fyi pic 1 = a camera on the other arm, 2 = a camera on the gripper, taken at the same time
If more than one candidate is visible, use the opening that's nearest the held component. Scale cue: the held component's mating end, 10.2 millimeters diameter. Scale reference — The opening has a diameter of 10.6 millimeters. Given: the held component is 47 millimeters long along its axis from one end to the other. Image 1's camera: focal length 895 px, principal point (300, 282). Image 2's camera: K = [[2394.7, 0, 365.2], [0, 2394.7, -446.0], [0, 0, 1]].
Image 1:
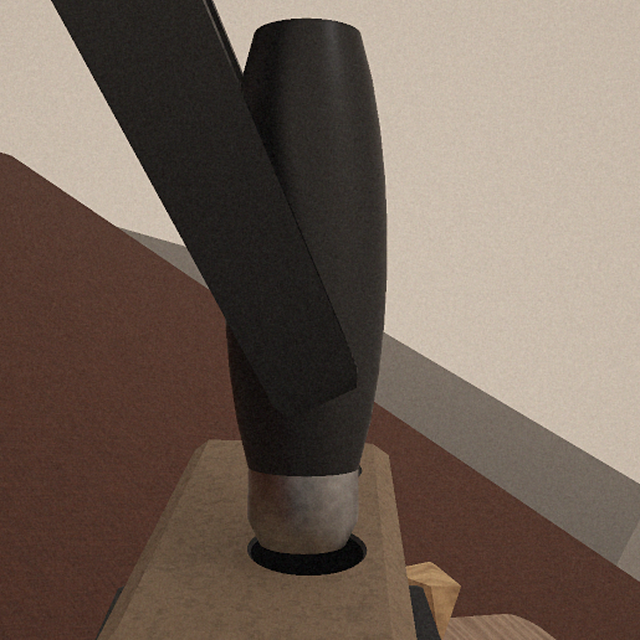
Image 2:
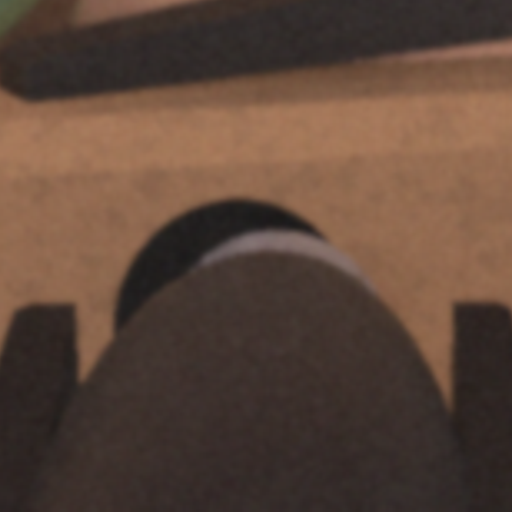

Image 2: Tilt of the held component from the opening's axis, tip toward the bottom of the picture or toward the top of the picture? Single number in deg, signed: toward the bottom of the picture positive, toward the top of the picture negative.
-1
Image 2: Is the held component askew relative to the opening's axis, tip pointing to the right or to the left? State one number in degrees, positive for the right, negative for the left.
10
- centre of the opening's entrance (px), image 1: (306, 548)
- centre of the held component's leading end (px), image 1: (302, 542)
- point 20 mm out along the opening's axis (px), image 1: (309, 339)
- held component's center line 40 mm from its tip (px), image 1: (306, 110)
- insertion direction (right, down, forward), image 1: [-0.01, 0.99, 0.13]
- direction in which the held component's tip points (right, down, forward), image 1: [-0.01, 1.00, -0.04]
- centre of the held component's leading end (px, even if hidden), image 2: (278, 334)
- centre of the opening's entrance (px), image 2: (235, 323)
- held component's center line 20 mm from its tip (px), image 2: (260, 469)
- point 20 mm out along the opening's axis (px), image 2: (297, 443)
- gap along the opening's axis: 1.4 mm
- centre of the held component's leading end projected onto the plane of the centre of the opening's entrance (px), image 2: (274, 327)
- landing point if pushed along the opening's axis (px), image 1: (302, 556)
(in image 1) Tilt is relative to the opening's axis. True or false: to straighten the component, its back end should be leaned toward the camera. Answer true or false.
true
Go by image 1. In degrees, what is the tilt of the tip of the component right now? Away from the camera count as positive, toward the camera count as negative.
-10°
